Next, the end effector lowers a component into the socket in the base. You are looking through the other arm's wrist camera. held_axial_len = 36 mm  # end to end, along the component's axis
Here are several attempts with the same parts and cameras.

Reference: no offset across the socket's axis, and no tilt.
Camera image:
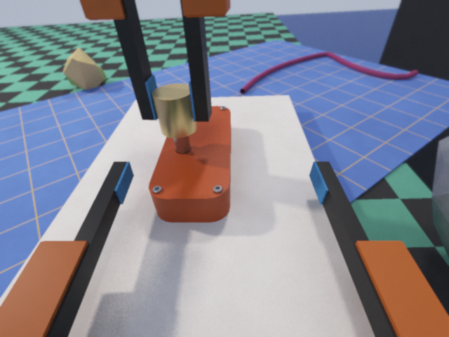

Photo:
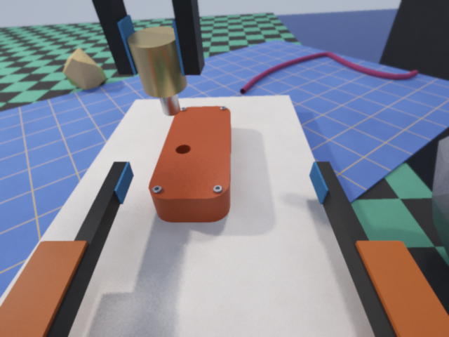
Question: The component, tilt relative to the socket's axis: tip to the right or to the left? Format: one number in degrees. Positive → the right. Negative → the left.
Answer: 2

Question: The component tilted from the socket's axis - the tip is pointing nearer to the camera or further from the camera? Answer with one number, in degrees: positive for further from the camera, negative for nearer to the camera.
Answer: 9

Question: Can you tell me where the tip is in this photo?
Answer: [171, 110]

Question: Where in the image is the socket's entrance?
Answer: [183, 149]

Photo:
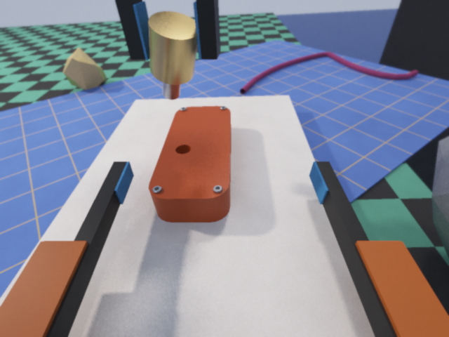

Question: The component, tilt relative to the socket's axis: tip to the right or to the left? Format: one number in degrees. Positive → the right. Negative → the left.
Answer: -11

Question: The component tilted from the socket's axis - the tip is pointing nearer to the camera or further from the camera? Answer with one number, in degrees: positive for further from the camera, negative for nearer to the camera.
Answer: 19

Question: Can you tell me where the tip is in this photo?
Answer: [171, 94]

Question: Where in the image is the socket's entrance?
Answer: [183, 149]

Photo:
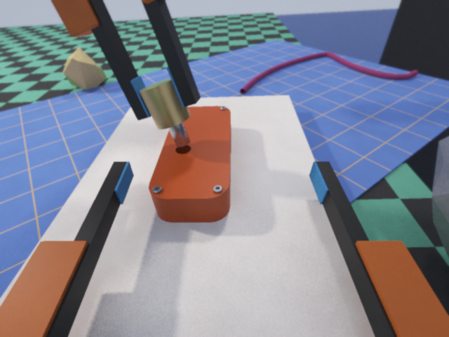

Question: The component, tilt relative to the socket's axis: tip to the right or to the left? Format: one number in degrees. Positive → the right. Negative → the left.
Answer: 13

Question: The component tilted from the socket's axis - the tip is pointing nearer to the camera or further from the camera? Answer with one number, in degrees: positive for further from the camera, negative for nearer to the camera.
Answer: -14

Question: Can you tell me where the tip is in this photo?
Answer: [183, 143]

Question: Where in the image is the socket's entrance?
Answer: [183, 149]

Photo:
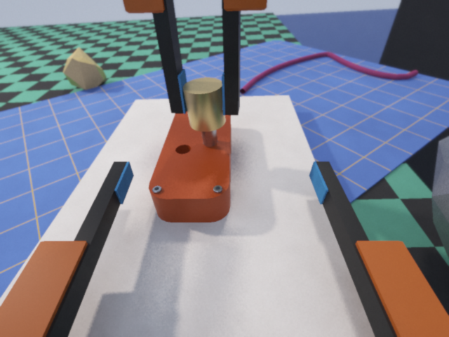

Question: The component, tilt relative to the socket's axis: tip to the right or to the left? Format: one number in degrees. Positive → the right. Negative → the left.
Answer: 2

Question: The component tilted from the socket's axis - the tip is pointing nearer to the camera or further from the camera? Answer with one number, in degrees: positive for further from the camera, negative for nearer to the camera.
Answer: 1

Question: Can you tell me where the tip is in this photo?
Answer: [210, 142]

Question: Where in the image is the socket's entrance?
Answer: [183, 149]

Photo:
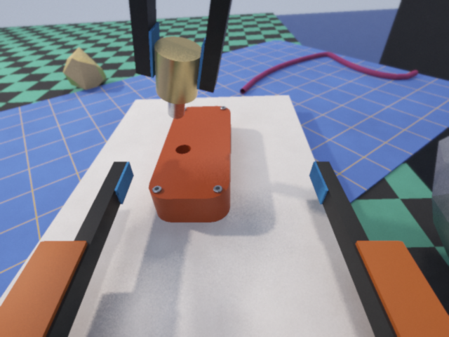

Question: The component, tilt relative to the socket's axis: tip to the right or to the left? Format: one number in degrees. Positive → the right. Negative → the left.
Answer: -10

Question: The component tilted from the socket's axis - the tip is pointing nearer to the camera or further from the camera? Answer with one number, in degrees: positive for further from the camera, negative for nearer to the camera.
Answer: 15

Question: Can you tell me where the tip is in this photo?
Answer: [176, 113]

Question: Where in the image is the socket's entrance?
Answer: [183, 149]
